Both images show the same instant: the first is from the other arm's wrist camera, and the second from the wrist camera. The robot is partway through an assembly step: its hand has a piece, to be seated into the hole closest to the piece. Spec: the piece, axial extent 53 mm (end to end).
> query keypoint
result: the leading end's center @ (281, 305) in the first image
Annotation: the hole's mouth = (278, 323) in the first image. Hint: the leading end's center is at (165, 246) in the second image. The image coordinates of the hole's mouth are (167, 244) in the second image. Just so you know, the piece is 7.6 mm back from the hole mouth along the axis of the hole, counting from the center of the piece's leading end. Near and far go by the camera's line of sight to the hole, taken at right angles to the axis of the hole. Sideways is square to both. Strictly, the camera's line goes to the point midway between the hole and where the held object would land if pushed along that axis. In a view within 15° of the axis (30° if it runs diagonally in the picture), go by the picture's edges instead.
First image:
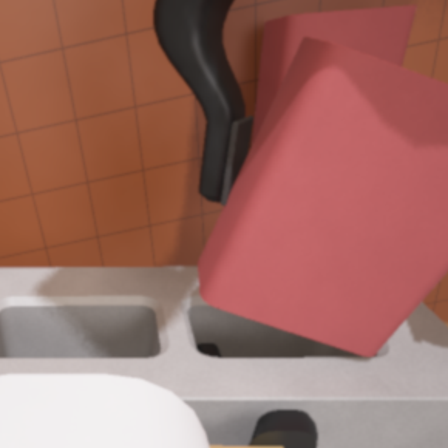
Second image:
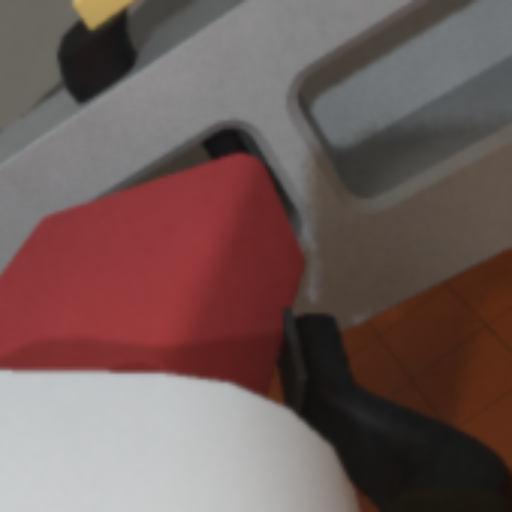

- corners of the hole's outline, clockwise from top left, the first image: (185, 299), (344, 298), (387, 352), (200, 353)
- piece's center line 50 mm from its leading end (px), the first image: (417, 94)
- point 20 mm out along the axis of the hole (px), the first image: (297, 256)
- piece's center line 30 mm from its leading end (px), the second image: (111, 351)
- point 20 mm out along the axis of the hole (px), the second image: (163, 295)
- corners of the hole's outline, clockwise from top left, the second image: (26, 251), (240, 120), (313, 237), (104, 351)
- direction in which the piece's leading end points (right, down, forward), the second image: [0.31, -0.61, 0.73]
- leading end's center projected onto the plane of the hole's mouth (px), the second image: (167, 228)
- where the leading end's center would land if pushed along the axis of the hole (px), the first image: (274, 329)
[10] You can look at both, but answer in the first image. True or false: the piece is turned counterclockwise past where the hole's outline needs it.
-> False
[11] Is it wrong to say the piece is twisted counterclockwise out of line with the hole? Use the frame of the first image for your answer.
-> Yes
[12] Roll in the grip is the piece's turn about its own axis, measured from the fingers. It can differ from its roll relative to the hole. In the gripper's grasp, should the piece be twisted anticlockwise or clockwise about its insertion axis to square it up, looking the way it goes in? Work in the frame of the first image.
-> Clockwise
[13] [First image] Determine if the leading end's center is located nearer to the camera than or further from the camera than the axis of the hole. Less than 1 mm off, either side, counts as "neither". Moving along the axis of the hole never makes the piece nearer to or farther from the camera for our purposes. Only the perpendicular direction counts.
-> nearer
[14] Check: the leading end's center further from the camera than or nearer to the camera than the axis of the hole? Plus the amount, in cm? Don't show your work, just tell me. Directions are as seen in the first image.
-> nearer, 0.32 cm
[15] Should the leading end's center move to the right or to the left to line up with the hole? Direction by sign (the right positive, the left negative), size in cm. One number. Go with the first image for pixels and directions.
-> +0.04
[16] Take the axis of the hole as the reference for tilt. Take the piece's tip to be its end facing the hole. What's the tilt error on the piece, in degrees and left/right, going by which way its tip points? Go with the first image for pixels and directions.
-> 15° left
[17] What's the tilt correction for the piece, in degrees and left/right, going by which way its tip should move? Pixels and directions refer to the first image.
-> 15° right
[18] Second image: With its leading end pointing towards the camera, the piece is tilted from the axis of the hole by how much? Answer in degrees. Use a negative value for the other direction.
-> +9
